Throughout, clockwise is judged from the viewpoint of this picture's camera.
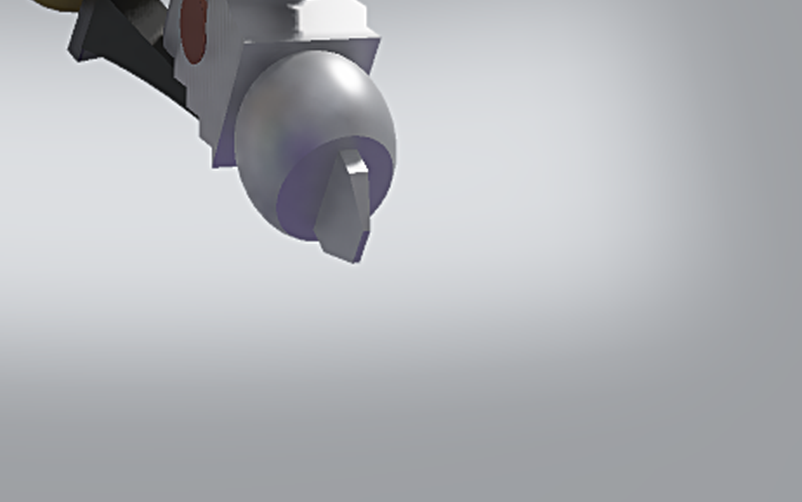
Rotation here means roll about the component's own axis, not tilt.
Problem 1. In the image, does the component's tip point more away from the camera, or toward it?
Toward
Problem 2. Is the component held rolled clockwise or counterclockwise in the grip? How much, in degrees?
6.2 degrees counterclockwise
